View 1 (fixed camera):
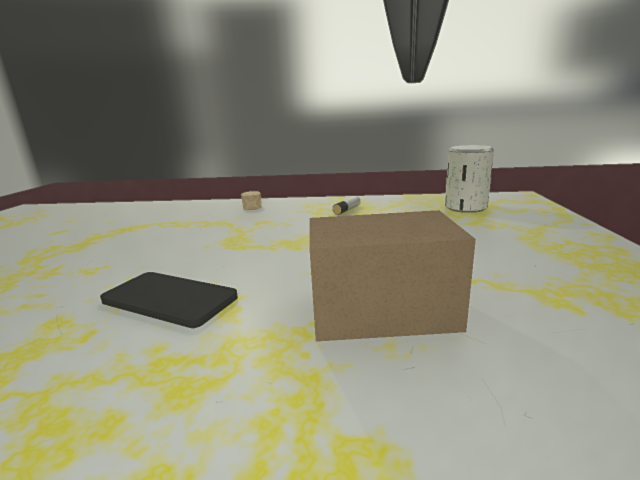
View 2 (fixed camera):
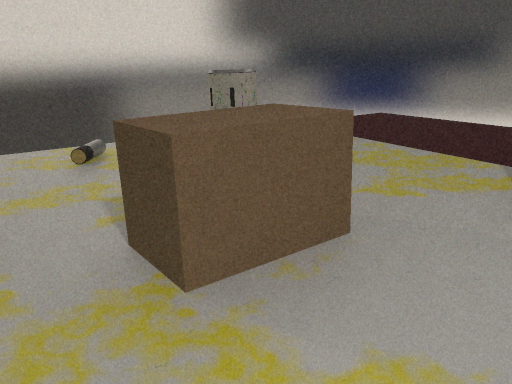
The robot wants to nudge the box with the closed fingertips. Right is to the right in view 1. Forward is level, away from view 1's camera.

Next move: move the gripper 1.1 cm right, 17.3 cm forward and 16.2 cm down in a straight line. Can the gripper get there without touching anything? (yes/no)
no
